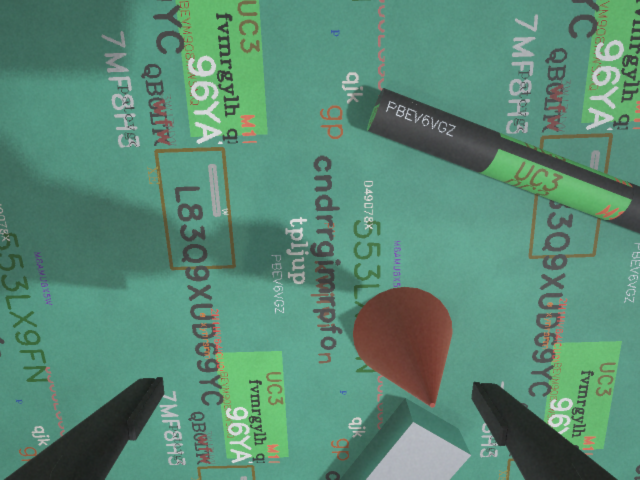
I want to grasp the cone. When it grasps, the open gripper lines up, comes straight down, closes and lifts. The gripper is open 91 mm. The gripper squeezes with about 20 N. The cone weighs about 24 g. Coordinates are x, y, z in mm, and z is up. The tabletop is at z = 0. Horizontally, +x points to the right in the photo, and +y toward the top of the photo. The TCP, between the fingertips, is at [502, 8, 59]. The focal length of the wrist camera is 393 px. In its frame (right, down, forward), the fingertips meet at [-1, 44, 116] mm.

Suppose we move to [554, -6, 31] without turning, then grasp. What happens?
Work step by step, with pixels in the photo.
Open fingertips: [335, 372] and [580, 376]
Their height above the table: 31 mm
Way in: clear.
The fingers overlap it by 18 mm from their tips.
Width at the pads: 16 mm
Once gripped, the pads press on it about 25° from head-on.
Weight: about 24 g
Center of mass: [408, 348], 0 mm horizontally from the middle of where it's gripped
The pads can hold that.
Answer: It's held firmly, and lifts cleanly.

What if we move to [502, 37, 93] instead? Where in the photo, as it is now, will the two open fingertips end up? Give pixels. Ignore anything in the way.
[81, 356] and [551, 363]

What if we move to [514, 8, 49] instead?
[214, 366] and [498, 370]

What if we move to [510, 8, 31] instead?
[214, 339] and [464, 343]

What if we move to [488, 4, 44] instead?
[138, 368] and [411, 372]

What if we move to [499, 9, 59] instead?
[153, 381] and [461, 386]

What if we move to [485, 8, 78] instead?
[65, 432] and [432, 437]

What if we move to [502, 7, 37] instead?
[188, 349] and [448, 353]

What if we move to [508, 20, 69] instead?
[166, 370] and [513, 375]
